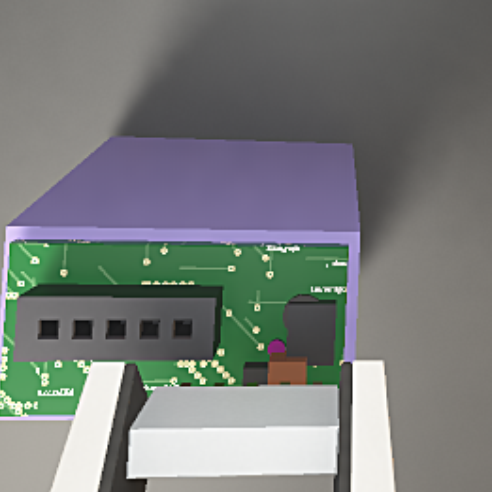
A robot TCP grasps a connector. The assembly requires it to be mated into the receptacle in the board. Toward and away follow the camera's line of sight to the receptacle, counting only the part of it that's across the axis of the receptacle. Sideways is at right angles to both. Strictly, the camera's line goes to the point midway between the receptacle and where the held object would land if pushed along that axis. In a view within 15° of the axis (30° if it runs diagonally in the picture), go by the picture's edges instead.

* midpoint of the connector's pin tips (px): (252, 387)
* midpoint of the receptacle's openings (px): (116, 329)
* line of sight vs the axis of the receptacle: 20°
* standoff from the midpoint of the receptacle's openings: 2.4 mm
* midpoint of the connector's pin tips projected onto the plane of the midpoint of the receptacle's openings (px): (253, 381)
